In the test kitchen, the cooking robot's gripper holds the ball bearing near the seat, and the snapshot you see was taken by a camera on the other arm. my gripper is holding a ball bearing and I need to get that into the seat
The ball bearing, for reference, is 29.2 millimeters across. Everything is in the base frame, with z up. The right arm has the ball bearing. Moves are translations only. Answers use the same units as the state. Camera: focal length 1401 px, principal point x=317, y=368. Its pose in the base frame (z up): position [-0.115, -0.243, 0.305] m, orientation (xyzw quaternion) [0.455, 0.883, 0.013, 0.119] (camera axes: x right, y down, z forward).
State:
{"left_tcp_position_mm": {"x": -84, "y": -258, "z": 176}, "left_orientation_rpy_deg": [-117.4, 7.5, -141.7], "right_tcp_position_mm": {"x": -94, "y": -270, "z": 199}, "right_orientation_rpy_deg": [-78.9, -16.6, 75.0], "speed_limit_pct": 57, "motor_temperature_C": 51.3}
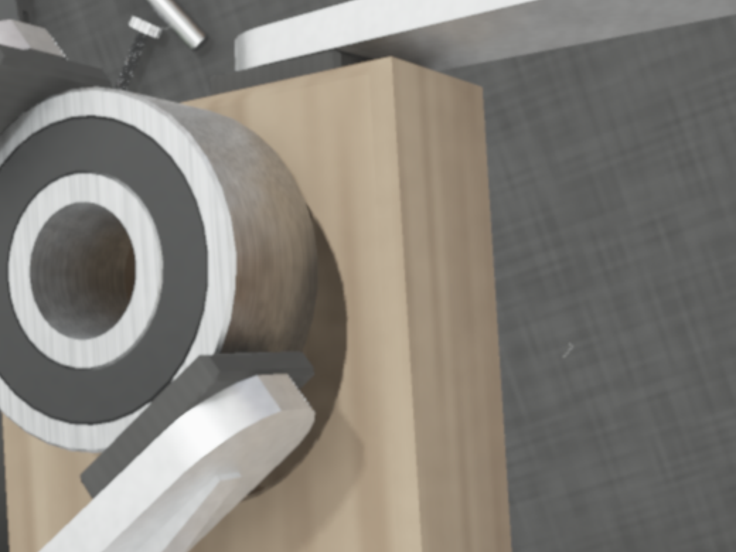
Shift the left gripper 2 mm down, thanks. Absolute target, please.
{"x": -84, "y": -258, "z": 174}
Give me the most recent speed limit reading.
57%
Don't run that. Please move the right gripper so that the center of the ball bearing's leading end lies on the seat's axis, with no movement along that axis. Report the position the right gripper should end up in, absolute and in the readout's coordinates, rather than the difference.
{"x": -91, "y": -266, "z": 200}
